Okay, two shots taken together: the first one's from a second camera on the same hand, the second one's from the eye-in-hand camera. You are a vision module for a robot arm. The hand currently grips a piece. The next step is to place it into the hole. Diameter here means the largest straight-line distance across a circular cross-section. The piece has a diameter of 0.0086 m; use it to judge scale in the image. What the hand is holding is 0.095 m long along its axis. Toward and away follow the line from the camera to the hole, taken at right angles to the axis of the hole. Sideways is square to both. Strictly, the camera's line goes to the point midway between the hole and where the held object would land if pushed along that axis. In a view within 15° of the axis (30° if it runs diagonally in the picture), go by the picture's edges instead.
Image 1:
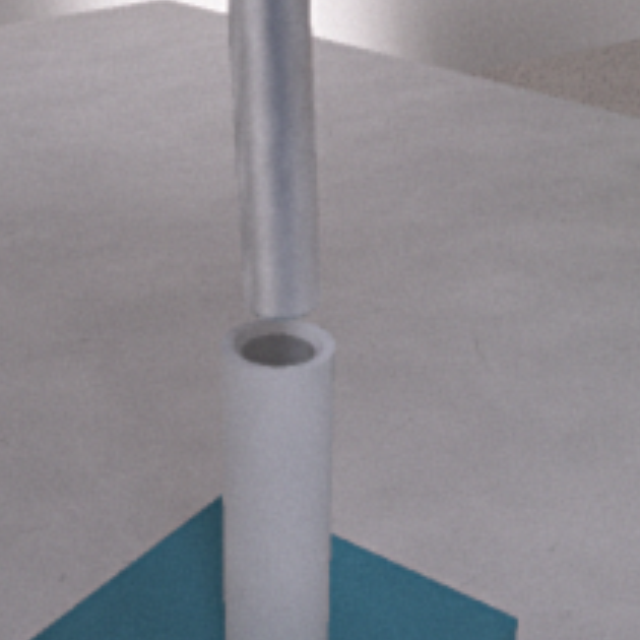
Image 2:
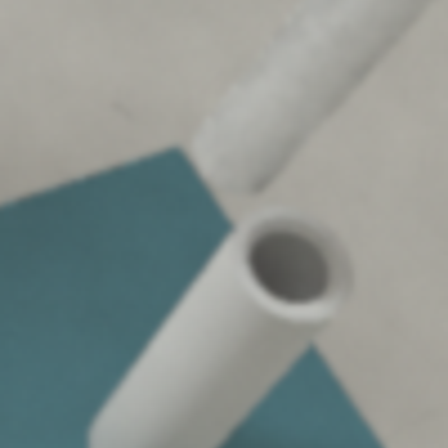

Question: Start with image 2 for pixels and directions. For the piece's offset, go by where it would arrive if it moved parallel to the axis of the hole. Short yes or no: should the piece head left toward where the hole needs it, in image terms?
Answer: No
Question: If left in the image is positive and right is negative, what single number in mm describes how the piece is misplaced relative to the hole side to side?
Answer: +11 mm
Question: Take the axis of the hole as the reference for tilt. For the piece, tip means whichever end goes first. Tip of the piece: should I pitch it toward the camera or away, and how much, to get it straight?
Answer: Away, 4°
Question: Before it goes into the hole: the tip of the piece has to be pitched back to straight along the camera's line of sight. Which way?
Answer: Away from the lens
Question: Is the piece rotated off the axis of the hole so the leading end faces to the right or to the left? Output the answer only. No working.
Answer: left
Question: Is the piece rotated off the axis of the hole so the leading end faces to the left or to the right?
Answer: left
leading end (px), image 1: x=283, y=309
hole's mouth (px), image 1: x=278, y=344
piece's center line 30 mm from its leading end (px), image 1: x=270, y=38
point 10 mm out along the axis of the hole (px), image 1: x=278, y=270
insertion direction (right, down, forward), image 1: [0.01, 0.93, 0.37]
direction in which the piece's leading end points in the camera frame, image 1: [0.05, 0.95, 0.29]
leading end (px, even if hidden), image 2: x=229, y=162
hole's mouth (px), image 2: x=293, y=262
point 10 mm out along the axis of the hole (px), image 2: x=331, y=216
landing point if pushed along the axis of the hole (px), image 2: x=193, y=215
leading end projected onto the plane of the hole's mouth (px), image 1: x=282, y=392
